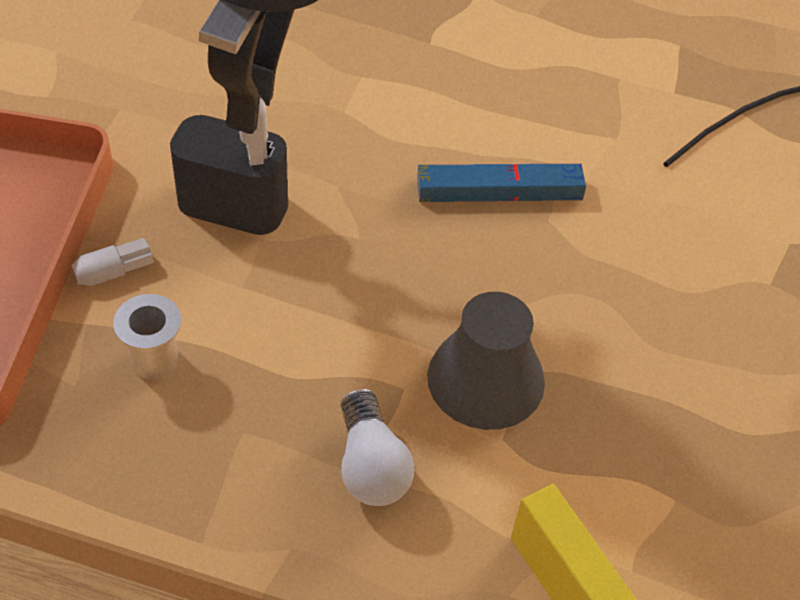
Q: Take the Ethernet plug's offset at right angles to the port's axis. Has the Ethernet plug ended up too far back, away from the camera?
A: No
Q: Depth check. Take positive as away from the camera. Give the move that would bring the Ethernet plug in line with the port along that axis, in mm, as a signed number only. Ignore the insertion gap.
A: +6
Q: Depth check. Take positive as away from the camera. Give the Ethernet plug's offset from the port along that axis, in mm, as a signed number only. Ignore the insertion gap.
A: -6
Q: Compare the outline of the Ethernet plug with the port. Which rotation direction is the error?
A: Counterclockwise
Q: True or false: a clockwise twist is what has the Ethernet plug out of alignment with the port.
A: False
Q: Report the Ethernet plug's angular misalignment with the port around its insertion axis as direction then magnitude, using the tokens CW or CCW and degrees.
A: CCW 29
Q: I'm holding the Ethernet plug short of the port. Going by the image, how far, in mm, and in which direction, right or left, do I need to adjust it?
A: 3 mm, right
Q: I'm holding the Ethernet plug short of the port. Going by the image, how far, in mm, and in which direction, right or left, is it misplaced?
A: 3 mm, left
